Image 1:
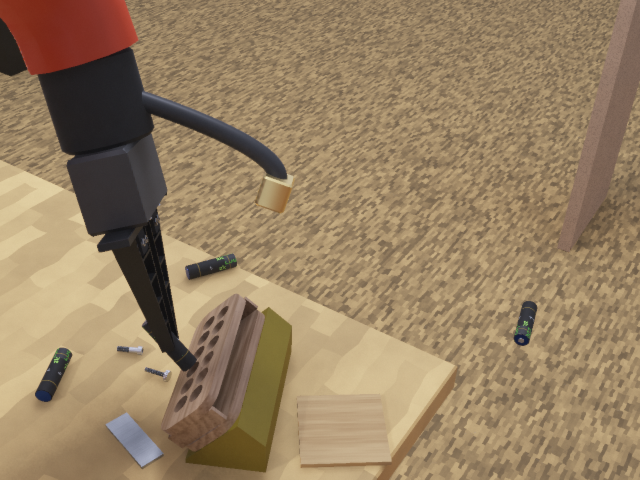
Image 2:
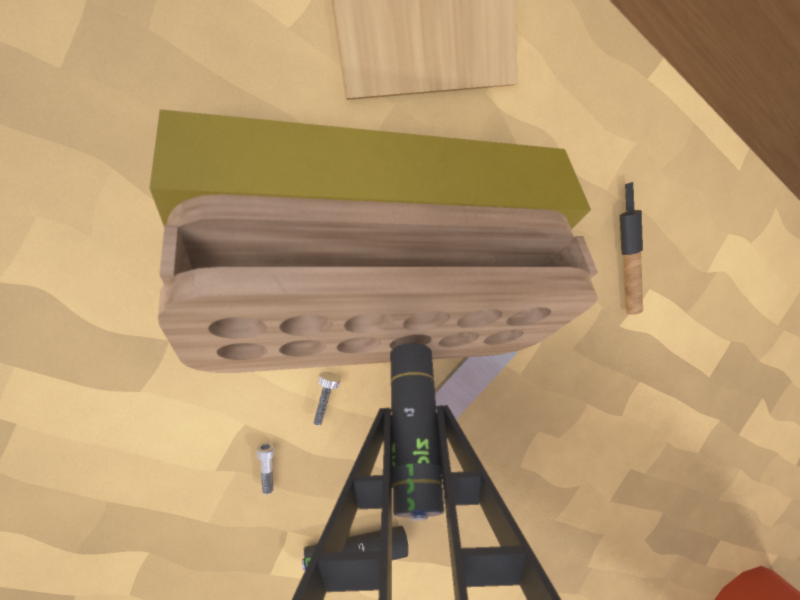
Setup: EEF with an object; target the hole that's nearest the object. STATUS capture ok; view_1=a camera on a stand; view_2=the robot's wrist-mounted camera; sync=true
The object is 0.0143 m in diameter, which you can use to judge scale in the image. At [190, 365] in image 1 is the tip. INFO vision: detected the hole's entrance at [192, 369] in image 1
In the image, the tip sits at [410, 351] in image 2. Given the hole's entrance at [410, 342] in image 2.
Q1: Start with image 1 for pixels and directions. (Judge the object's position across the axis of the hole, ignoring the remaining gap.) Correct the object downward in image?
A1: Yes

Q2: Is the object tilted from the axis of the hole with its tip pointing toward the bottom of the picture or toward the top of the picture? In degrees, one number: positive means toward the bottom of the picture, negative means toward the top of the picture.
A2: 10

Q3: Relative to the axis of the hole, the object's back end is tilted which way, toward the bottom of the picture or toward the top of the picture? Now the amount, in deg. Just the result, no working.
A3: 10° up

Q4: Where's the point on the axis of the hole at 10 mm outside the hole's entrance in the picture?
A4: [183, 362]

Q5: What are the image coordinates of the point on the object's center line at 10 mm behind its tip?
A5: [182, 356]

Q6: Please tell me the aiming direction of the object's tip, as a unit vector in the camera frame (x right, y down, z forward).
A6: [0.61, 0.75, 0.25]

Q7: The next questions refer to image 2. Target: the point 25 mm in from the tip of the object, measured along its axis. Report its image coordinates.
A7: [414, 424]

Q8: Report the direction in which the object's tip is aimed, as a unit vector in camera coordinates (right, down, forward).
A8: [-0.03, -0.84, 0.54]

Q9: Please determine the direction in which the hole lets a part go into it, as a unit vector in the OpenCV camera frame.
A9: [-0.15, -0.89, 0.43]

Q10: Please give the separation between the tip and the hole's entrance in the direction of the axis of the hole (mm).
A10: 3.8

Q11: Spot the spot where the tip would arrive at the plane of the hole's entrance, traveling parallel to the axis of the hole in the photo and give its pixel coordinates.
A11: [409, 341]

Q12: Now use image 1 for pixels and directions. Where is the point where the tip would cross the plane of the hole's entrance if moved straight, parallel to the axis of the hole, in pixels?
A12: [193, 368]

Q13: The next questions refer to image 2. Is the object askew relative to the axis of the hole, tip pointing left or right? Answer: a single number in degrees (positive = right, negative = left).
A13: 6

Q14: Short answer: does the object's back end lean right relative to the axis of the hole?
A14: no
